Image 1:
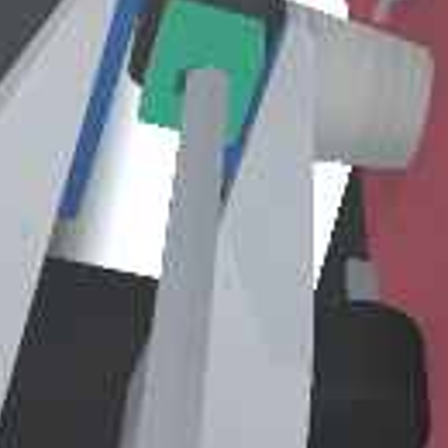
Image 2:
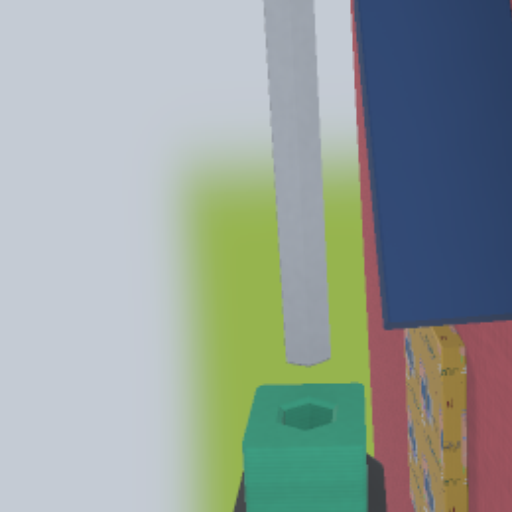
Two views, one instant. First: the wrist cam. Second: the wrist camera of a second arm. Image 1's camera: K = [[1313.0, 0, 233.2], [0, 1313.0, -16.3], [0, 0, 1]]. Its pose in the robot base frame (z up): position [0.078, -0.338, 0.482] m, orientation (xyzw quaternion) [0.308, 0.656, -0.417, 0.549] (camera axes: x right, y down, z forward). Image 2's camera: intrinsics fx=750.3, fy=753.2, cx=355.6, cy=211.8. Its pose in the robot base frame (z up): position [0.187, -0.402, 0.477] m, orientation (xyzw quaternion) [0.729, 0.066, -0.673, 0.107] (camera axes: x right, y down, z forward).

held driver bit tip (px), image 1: (207, 83)
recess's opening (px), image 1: (200, 88)
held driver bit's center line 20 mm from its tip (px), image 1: (190, 241)
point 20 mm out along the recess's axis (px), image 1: (186, 243)
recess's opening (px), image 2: (307, 412)
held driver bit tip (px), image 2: (308, 357)
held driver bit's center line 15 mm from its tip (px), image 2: (297, 166)
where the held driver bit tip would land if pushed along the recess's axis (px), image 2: (309, 395)
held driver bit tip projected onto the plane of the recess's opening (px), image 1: (209, 62)
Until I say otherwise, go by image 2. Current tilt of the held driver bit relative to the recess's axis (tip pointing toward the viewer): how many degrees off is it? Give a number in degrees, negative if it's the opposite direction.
+1
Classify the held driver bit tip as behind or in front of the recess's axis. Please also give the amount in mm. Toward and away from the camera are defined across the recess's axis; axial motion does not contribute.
2.7 mm behind
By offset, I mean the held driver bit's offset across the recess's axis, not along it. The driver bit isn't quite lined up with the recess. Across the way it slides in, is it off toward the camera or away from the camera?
away
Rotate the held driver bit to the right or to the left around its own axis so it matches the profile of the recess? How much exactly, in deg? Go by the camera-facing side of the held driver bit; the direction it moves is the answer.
7 deg left
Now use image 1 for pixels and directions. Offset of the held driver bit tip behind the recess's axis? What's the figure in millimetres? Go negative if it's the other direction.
-2.7
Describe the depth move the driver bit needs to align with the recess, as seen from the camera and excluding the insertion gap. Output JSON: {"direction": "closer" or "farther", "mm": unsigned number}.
{"direction": "farther", "mm": 2.7}
